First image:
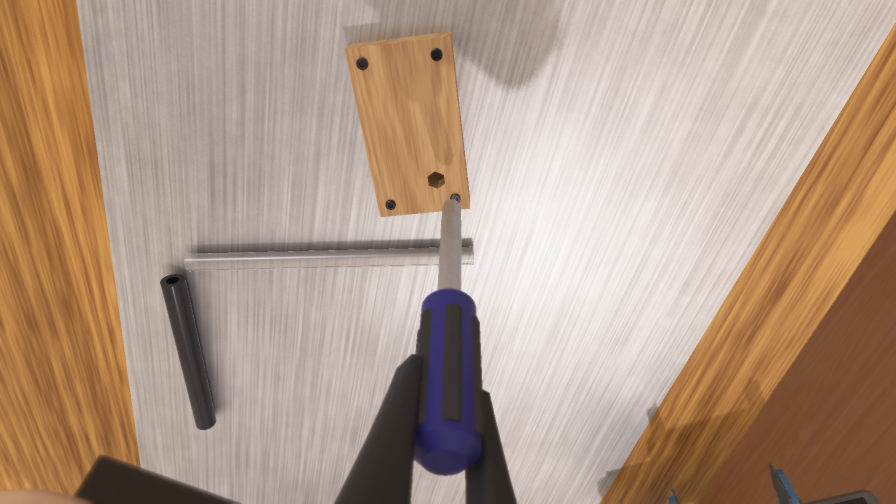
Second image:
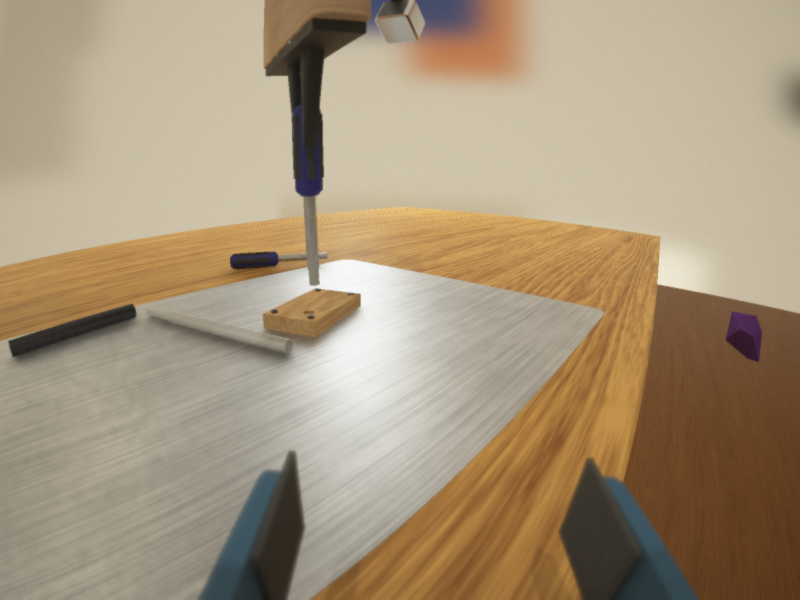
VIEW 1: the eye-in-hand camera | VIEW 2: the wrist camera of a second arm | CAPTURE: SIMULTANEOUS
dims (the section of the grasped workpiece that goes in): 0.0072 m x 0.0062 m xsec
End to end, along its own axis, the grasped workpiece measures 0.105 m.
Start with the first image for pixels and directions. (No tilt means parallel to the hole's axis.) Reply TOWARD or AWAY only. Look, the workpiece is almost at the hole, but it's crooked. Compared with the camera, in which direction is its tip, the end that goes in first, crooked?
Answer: TOWARD

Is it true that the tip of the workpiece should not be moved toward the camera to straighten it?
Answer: Yes

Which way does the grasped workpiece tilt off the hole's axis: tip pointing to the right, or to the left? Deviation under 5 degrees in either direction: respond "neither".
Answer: neither

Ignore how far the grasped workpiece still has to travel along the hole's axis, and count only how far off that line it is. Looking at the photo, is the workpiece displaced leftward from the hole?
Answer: No

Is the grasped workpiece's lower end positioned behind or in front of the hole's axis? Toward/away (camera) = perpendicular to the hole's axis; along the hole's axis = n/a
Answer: behind

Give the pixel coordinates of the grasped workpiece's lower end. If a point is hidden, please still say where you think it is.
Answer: (451, 206)

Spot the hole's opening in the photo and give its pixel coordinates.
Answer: (436, 180)

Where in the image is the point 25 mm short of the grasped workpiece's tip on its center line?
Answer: (450, 245)

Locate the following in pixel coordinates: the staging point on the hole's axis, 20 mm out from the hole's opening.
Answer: (433, 202)

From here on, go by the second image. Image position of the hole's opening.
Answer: (308, 312)

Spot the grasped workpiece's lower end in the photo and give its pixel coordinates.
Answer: (314, 284)

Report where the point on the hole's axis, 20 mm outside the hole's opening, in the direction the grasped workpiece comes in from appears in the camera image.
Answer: (307, 281)

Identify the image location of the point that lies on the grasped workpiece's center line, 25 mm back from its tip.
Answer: (311, 243)

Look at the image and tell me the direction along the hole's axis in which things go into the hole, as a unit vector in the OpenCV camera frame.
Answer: [-0.02, 0.96, 0.28]

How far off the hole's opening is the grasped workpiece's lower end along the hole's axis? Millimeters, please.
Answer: 19.3 mm

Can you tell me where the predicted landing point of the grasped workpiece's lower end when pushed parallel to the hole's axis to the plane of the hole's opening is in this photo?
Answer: (315, 315)

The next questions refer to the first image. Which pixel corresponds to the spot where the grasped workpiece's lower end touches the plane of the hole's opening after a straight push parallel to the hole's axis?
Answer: (453, 184)
